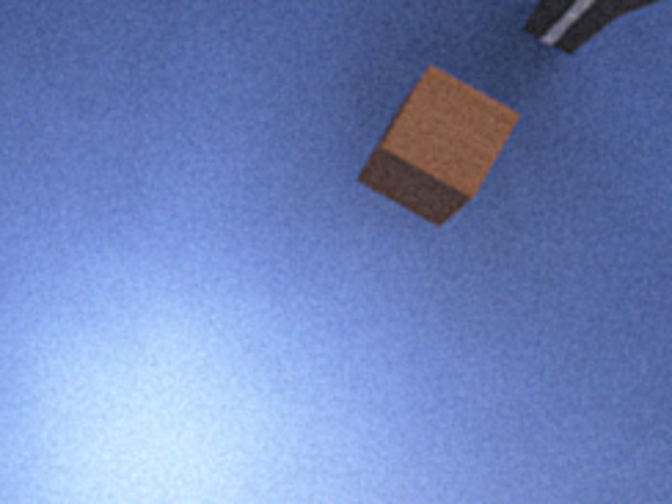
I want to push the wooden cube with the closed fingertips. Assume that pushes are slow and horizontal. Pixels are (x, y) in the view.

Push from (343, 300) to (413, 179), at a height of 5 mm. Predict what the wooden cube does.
It slides along with almost no turn.
